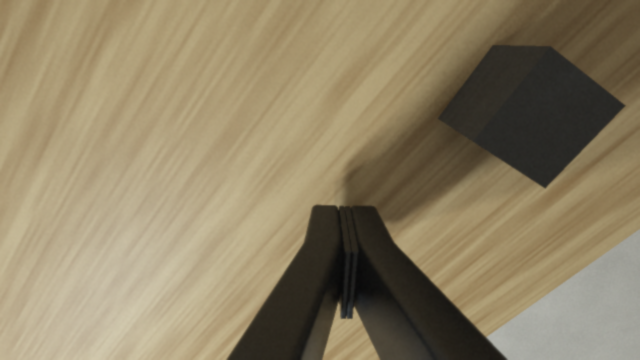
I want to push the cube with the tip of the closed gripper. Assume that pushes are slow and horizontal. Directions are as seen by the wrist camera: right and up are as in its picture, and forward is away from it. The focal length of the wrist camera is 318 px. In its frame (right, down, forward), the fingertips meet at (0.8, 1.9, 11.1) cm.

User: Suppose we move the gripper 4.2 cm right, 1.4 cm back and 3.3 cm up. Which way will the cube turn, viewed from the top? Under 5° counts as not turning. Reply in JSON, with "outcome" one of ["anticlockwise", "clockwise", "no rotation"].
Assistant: {"outcome": "no rotation"}

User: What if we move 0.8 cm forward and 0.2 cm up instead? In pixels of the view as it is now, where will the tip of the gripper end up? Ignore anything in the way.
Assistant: (341, 225)

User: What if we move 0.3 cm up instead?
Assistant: (342, 226)
